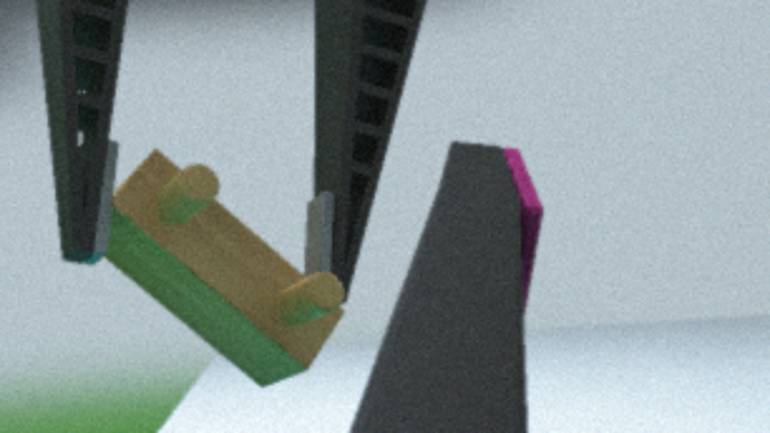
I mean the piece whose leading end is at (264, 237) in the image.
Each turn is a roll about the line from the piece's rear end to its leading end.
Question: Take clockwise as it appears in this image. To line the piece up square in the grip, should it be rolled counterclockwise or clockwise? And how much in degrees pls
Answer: Counterclockwise, 31 deg
